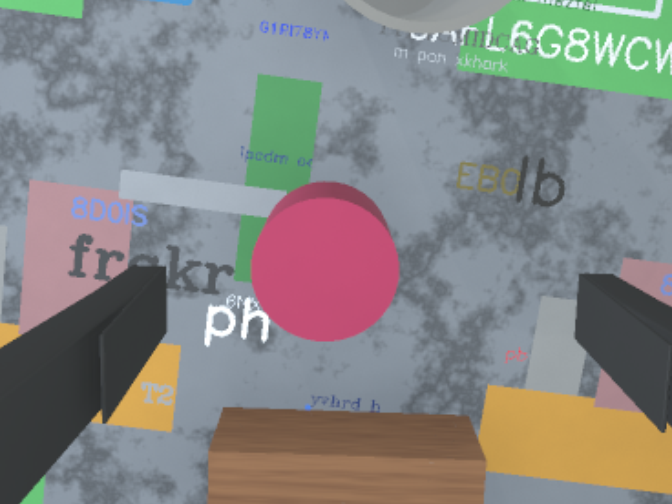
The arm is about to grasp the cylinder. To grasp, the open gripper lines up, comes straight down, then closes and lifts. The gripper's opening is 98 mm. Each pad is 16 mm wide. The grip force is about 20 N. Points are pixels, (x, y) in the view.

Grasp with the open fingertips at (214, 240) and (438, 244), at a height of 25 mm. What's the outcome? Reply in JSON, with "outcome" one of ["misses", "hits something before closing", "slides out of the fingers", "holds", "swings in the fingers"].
{"outcome": "holds"}
